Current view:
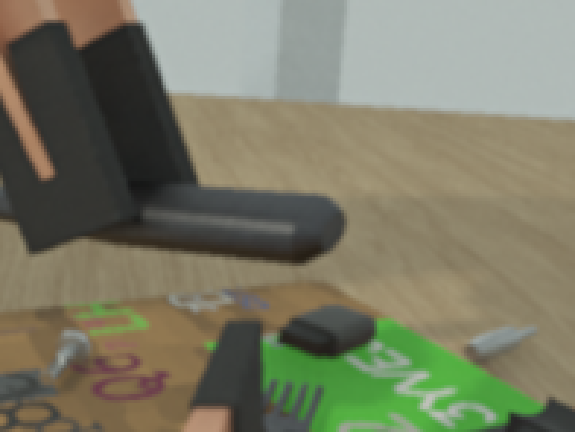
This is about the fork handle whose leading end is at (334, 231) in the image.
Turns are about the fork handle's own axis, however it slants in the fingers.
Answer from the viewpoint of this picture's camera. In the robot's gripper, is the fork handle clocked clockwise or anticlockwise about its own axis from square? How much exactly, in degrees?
anticlockwise, 16.3°

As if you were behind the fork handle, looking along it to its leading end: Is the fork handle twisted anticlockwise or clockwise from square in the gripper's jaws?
clockwise

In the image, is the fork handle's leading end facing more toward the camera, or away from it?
toward

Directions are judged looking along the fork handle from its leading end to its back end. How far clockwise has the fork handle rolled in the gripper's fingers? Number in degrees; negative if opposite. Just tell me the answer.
-16.3

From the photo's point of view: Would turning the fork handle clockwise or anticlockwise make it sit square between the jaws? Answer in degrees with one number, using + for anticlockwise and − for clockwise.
-16.3
